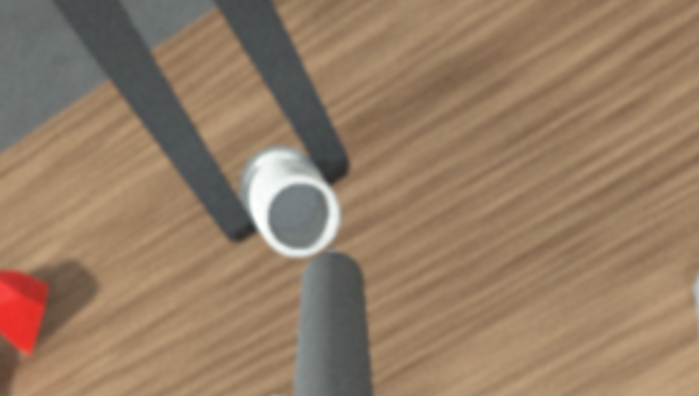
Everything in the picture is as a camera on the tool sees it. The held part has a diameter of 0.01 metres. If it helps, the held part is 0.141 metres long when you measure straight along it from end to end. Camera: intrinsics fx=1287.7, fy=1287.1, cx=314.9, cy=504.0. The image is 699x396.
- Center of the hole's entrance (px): [300, 216]
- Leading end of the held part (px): [332, 250]
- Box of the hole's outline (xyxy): [267, 182, 333, 250]
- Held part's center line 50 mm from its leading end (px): [333, 343]
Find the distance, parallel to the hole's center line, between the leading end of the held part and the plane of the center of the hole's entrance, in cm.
Hard to tell when looking along the axis: roughly 0 to 1.6 cm. A side view would settle it.
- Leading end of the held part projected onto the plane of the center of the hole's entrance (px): [322, 237]
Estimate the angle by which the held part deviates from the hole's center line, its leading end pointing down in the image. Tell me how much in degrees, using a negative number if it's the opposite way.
-4
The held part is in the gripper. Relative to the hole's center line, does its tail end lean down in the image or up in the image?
Down
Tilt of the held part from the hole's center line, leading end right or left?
Right
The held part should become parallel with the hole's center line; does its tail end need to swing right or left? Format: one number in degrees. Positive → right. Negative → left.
8
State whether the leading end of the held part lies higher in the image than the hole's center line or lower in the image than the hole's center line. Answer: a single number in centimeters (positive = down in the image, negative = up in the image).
0.4
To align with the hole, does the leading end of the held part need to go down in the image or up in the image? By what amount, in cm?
Up, 0.4 cm
